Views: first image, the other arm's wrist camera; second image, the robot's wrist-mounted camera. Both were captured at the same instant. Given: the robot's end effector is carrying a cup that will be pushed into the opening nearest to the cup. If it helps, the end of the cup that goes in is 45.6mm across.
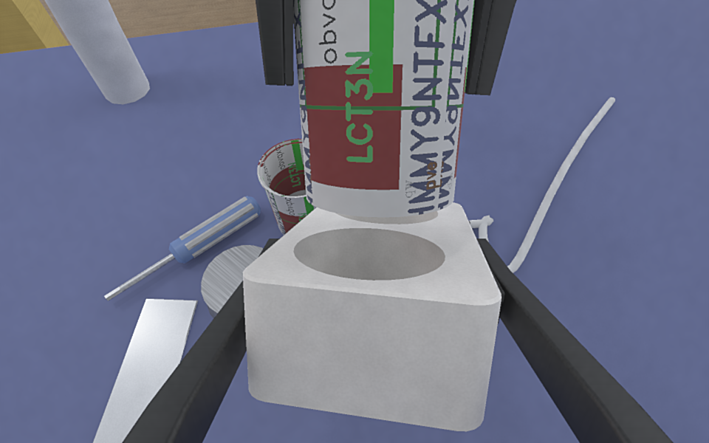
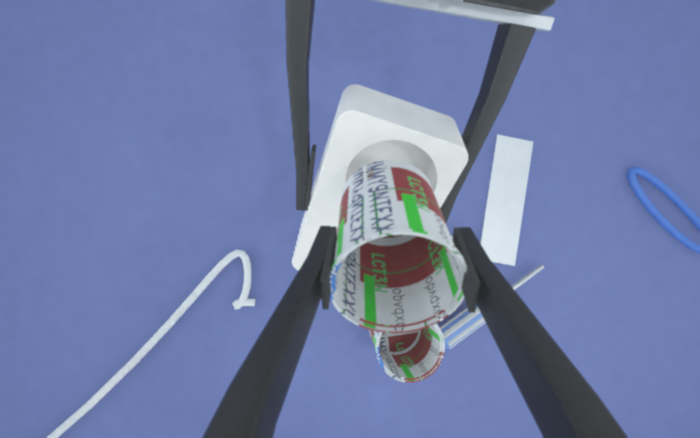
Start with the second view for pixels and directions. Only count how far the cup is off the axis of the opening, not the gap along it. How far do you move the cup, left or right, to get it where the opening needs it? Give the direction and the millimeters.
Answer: 2.6 mm right
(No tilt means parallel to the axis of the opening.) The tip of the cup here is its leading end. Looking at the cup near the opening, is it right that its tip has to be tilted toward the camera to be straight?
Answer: Yes
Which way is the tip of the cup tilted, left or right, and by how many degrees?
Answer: Left, 3.0 degrees
